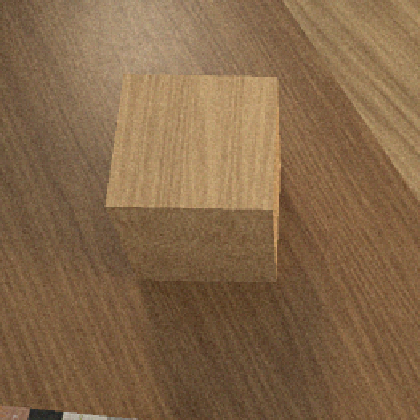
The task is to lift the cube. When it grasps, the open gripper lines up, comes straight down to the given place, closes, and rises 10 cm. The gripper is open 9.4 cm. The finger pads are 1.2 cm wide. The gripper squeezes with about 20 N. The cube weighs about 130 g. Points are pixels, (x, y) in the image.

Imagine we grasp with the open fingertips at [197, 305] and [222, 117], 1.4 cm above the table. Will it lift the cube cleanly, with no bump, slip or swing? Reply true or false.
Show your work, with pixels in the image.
Way in: clear.
The fingers overlap it by 4.6 cm from their tips.
Width at the pads: 6.0 cm
Once gripped, the pads press on it head-on.
Weight: about 130 g
Center of mass: [204, 183], 0.1 cm horizontally from the middle of where it's gripped
The pads can hold that.
Answer: true
